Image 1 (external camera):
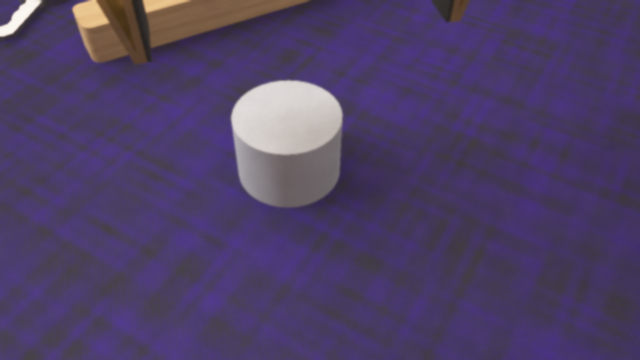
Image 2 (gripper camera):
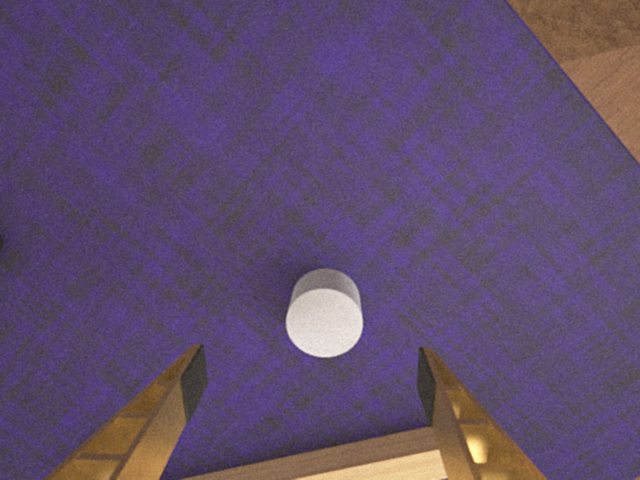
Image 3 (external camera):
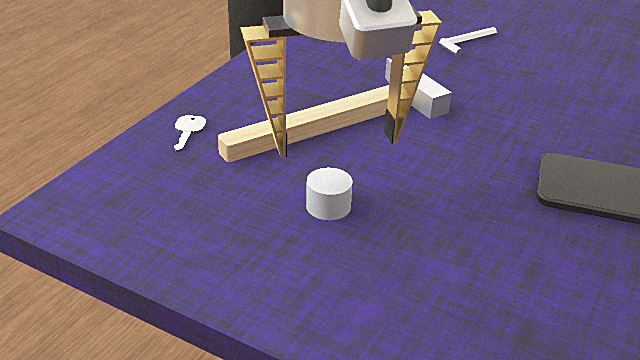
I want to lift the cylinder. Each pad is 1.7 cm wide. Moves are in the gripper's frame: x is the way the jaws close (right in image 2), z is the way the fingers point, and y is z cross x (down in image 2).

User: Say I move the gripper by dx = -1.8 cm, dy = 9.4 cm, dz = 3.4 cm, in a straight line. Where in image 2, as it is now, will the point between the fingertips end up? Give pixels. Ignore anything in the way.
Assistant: (284, 477)

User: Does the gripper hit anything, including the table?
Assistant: No
